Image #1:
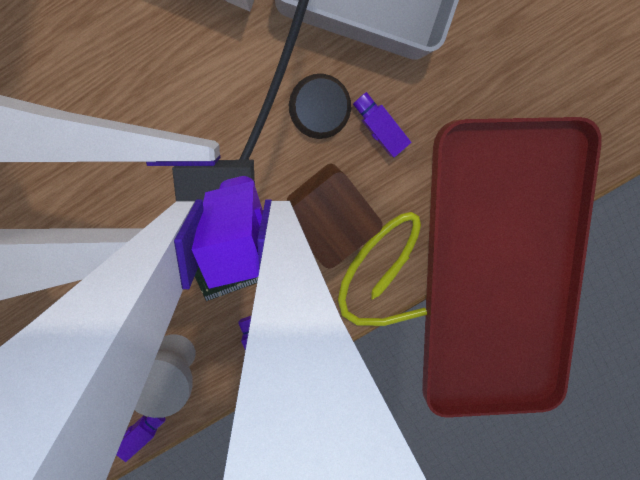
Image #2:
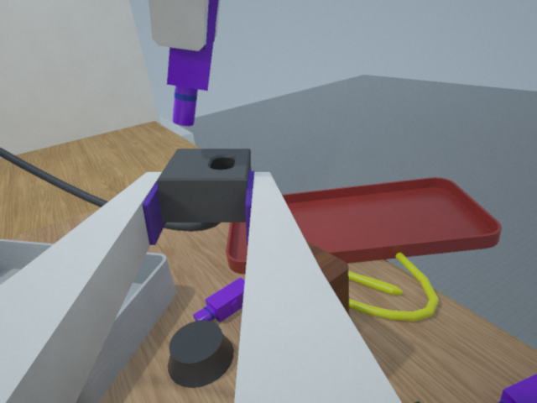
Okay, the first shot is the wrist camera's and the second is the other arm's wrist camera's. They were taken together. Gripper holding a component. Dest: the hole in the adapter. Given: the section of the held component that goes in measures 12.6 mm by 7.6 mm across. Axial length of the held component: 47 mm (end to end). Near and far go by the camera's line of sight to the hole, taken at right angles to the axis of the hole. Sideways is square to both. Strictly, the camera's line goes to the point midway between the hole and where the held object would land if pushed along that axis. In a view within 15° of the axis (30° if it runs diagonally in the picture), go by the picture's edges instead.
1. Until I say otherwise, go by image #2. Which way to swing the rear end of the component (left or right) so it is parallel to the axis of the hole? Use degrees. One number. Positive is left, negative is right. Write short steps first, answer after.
Tip at (183, 121)
20 mm back along its center line: (188, 63)
If it were straight, that would be at (176, 62)
The difference has a component of 11.9 px right
At about 3.03 px/mm, that's 11.9 / 3.03 = 3.9 mm
Its rear end leans asin(3.9 / 20) = 11° that way, so its tip points left
=> 11

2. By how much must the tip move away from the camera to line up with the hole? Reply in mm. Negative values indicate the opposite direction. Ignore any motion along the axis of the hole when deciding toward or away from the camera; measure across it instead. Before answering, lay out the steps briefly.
Image #2: tip at (183, 121), hole at (222, 161)
Image #1: tip at (237, 187), hole at (214, 217)
Let g be the gap along the axis, d the offset away from image #2's camera, and s the offset to the right in image #2
s ≈ -12.6 mm
In image #2 it looks 15.1 mm out along the axis: 0.93 g + 0.36 d + 0.02 s = 15.1
In image #1 it looks 2.2 mm across the axis (right is positive): 0.77 d + 0.64 s = 2.2
Solving: g = 11.3 mm, d = 13.3 mm
=> -13.3

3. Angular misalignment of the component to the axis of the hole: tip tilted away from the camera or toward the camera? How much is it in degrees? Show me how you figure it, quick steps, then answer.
If it were straight, the component would be seen about 75° from end-on
It's seen about 76° from end-on
Its rear end leans 76 - 75 = 1° away from the camera, so its tip points toward the camera
=> toward, 1°

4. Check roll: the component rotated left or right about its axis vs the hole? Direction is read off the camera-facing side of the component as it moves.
right

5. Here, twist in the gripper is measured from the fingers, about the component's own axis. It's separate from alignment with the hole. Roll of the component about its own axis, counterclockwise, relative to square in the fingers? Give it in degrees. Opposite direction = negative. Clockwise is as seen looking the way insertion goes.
12
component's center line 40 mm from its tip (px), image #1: (231, 248)
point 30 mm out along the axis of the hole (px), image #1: (199, 245)
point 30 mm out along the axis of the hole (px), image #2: (217, 71)
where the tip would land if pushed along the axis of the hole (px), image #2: (186, 151)
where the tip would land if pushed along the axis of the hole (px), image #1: (240, 179)

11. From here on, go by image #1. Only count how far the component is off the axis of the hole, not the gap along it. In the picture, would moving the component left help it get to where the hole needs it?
Yes

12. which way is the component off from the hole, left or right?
right

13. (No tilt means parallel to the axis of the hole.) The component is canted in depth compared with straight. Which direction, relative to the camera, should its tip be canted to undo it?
Away from the camera

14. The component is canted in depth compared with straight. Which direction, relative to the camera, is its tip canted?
Toward the camera
